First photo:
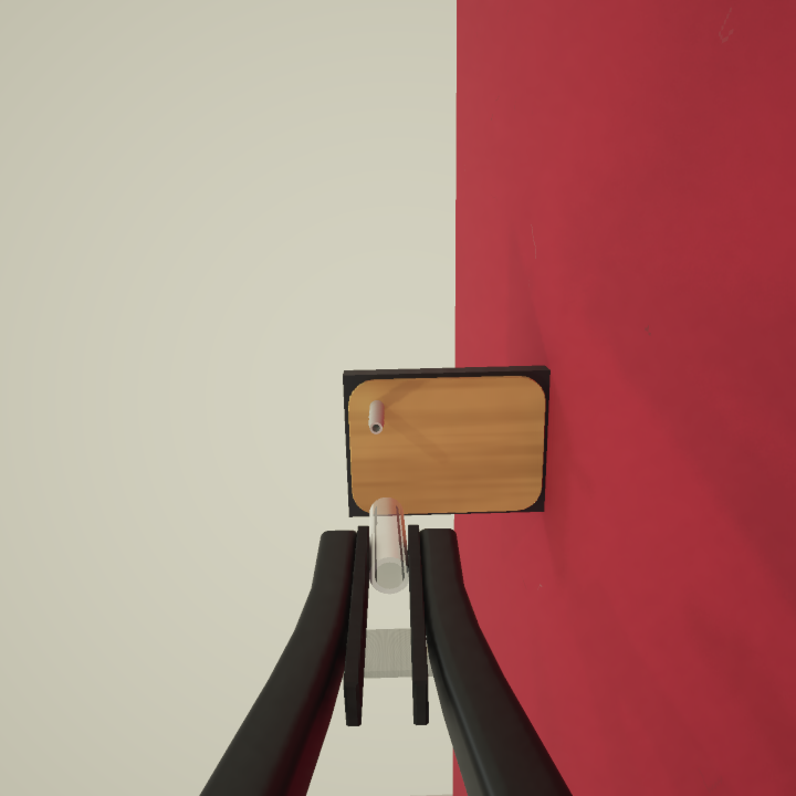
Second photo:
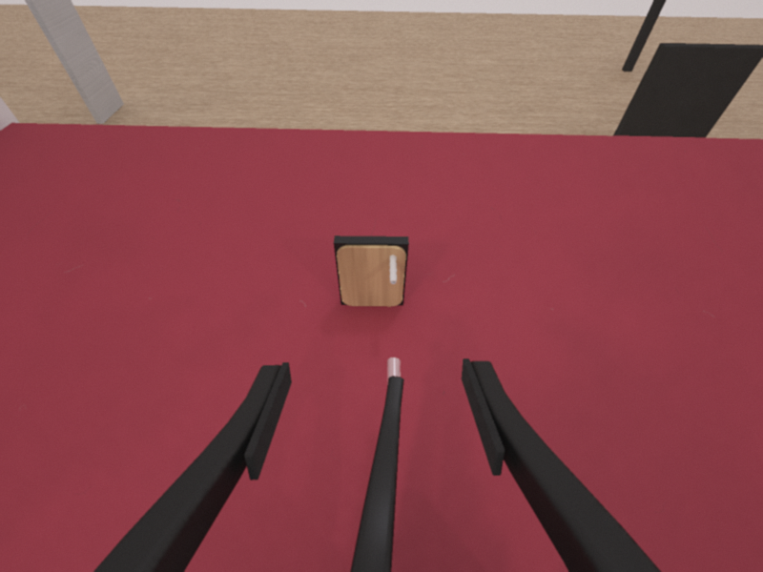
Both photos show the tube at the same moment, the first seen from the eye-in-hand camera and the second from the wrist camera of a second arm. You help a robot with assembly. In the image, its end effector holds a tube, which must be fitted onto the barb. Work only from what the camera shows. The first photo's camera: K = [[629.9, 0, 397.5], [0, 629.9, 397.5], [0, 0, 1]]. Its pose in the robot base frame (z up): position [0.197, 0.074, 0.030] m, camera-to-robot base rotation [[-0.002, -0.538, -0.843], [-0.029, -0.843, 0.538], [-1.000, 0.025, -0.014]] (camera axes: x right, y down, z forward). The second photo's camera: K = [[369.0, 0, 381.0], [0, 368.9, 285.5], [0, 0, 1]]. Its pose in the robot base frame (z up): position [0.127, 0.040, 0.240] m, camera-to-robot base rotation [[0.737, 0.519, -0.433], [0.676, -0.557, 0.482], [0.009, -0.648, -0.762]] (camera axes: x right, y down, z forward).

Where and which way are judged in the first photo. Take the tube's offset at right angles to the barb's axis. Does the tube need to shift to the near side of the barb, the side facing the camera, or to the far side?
near
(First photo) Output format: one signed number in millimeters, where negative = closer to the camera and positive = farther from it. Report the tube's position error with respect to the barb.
0.6
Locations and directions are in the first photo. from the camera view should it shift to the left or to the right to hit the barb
to the left
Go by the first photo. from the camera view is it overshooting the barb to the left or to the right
to the right
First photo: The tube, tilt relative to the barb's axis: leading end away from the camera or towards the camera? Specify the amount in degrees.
0 degrees
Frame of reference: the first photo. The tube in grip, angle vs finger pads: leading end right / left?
Left
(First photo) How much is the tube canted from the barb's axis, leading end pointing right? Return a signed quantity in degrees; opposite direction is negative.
-1
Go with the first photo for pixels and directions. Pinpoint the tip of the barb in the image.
(376, 428)
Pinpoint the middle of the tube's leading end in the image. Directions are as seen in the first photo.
(386, 512)
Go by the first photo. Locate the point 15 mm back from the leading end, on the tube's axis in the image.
(388, 542)
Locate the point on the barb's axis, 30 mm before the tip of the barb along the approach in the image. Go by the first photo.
(374, 460)
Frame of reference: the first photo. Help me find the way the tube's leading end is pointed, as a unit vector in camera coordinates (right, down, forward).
[-0.04, -0.26, 0.96]
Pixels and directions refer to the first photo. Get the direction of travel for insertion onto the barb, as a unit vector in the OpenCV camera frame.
[-0.02, -0.26, 0.96]
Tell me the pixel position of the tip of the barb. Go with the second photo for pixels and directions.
(393, 282)
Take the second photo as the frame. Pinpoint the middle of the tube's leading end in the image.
(393, 360)
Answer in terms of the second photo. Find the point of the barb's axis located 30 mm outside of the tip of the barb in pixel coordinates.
(394, 315)
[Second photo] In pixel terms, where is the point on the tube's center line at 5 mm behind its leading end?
(393, 367)
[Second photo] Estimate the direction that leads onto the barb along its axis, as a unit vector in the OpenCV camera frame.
[0.00, -0.76, 0.65]
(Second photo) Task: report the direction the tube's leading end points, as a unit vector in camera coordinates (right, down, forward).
[0.00, -0.77, 0.63]
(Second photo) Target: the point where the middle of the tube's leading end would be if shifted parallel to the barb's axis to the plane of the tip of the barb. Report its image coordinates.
(392, 285)
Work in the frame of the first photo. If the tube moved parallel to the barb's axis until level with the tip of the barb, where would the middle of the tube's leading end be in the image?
(386, 430)
